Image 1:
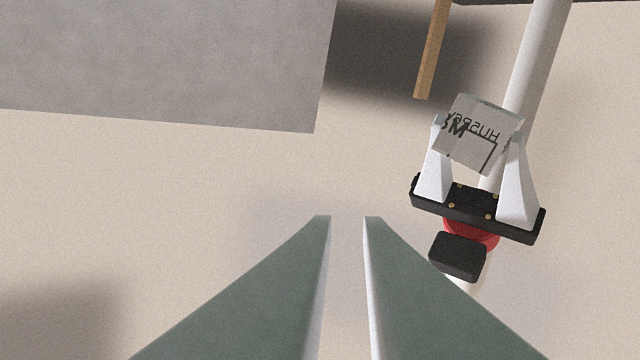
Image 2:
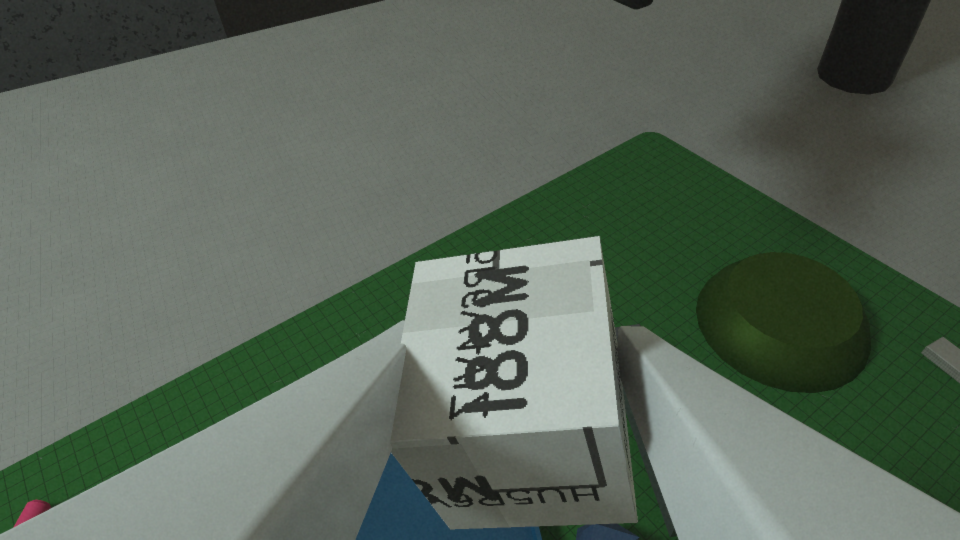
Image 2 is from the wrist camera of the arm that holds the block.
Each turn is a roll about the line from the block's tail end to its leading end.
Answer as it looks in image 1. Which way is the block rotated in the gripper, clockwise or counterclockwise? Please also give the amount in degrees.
Clockwise, 13°

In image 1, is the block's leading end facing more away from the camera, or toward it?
Toward

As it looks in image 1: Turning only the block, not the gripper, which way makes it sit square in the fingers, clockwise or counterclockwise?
Counterclockwise
